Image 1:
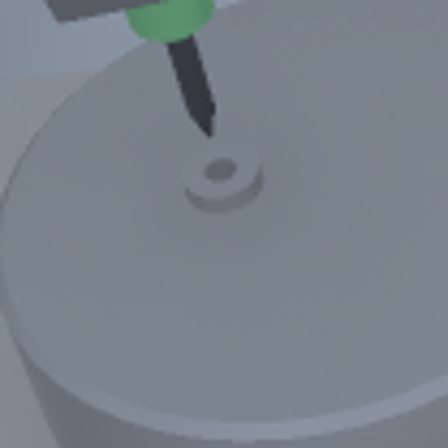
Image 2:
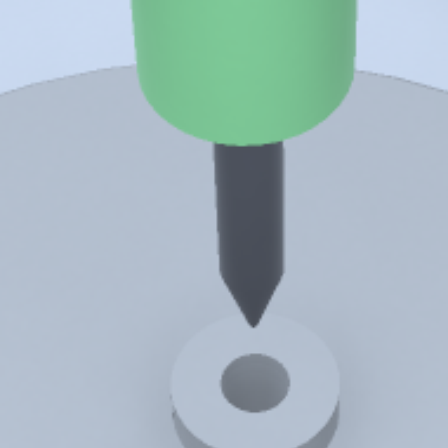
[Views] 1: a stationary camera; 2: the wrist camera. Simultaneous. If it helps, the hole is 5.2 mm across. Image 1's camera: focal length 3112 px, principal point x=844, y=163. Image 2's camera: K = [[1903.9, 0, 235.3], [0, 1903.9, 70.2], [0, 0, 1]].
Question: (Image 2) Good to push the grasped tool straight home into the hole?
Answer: Yes. It's lined up and straight, so push it straight in.
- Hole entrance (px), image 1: x=220, y=170
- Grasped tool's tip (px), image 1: x=210, y=137
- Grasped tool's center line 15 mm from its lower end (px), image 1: x=189, y=70
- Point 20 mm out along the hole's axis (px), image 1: x=193, y=83
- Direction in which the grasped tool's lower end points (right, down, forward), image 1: [0.07, 0.69, 0.72]
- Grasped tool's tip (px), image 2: x=253, y=323
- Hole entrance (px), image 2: x=255, y=382
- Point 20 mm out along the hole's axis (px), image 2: x=250, y=218
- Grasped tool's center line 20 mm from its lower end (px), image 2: x=248, y=144
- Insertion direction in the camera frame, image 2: [0.02, 0.67, 0.74]
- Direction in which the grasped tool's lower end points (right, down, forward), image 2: [0.02, 0.67, 0.74]
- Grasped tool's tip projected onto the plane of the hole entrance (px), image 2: x=255, y=382
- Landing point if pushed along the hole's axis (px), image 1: x=220, y=170
